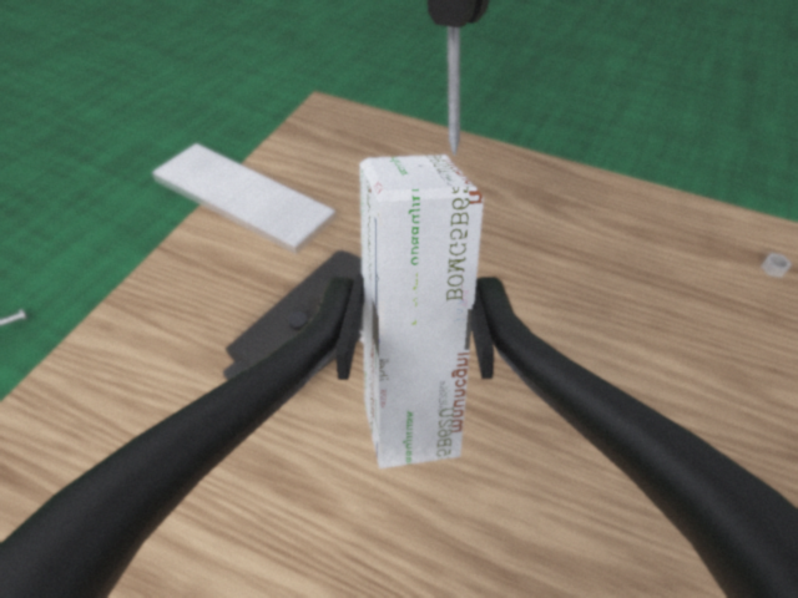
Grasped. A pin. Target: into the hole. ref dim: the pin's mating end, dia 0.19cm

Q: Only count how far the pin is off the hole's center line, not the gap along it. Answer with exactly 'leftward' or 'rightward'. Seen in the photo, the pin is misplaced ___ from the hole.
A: rightward
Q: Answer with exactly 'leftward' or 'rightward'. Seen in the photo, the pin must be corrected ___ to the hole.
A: leftward
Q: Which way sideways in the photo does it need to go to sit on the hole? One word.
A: left
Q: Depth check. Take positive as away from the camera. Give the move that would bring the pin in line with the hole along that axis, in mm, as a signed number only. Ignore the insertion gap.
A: -1.6
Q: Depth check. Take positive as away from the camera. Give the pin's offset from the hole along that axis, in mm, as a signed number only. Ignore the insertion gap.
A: +1.6
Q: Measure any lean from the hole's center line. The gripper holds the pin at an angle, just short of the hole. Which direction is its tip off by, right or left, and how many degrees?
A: Right, 4 degrees
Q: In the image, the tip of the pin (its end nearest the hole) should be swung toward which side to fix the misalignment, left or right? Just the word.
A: left
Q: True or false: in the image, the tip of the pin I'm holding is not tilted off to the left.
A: True
